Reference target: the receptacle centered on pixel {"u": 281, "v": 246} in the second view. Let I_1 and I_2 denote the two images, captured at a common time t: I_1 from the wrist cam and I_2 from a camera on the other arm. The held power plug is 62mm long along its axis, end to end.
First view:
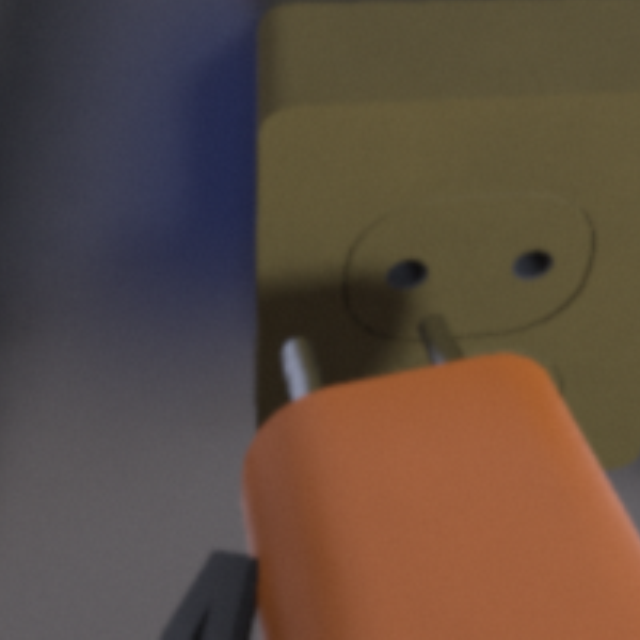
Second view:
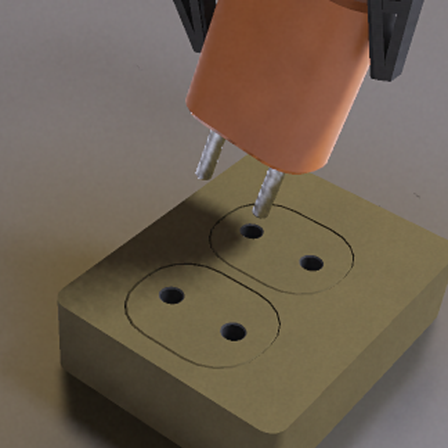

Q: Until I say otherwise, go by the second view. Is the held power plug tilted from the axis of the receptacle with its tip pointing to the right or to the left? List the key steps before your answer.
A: Tip at (230, 195)
50 mm back along its center line: (299, 16)
If it were straight, that would be at (249, 17)
The difference has a component of 49.0 px to the right
At about 4.37 px/mm, that's 49.0 / 4.37 = 11.2 mm
Its back end leans asin(11.2 / 50) = 13° that way, so its tip points to the left
Final answer: Left

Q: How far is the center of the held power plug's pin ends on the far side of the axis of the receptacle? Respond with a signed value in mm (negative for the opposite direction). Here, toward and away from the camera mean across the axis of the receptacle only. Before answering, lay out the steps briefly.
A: The second view: tip at (230, 195), receptacle at (281, 246)
The first view: tip at (365, 336), receptacle at (470, 269)
Let g be the gap along the axis, d the offset away from the second view's camera, and s the offset to the right in the second view
s ≈ -14.7 mm
In the second view it looks 11.2 mm out along the axis: 0.77 g + 0.63 d + 0.02 s = 11.2
In the first view it looks 4.8 mm out along the axis: 0.78 g - 0.6 d - 0.17 s = 4.8
Solving: g = 8.8 mm, d = 7.5 mm
Final answer: +7.5

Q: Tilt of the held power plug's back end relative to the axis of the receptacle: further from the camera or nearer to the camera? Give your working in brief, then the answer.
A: If it were straight, the held power plug would be seen about 53° from end-on
It's seen about 61° from end-on
Its back end leans 61 - 53 = 8° further from the camera, so its tip points nearer to the camera
Final answer: Further

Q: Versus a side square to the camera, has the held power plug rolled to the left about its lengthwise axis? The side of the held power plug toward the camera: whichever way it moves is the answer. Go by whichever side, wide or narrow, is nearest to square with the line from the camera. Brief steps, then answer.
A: Across its tip, its midline runs from (197, 172) to (265, 219)
Square to the camera, that would run from (189, 179) to (272, 211)
So it's rolled about 25° to the left
Final answer: Yes
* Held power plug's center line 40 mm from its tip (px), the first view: (461, 610)
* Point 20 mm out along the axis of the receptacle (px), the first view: (501, 395)
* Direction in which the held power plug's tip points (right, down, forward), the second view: [-0.29, 0.74, 0.61]
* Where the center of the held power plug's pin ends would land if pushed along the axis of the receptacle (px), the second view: (228, 222)
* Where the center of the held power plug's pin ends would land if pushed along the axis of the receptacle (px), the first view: (359, 283)
